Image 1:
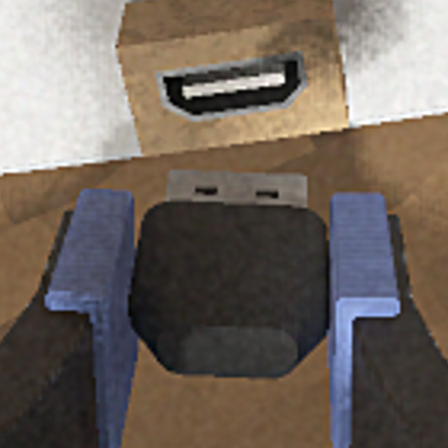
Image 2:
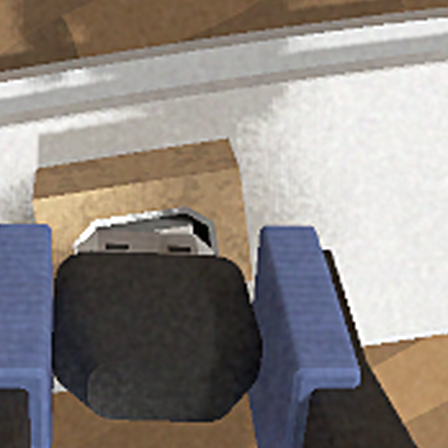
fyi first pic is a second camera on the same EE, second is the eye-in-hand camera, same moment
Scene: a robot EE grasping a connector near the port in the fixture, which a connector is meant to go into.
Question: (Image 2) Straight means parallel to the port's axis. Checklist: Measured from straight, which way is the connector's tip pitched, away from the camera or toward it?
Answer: The tip is pitched 1.8° toward the camera.
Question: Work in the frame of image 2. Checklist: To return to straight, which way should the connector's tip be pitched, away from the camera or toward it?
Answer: The tip should be pitched 1.8° away from the camera.
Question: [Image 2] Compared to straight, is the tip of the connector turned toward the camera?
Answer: Yes
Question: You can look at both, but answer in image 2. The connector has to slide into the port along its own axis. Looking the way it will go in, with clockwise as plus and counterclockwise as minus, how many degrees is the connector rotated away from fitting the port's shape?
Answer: +12.2°
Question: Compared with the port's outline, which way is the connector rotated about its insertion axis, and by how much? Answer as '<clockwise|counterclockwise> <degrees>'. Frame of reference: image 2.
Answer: clockwise 12.2
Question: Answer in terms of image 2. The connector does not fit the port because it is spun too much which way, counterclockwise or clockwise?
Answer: clockwise
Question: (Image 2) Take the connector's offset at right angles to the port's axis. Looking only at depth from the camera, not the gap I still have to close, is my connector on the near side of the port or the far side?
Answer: It's on the near side.
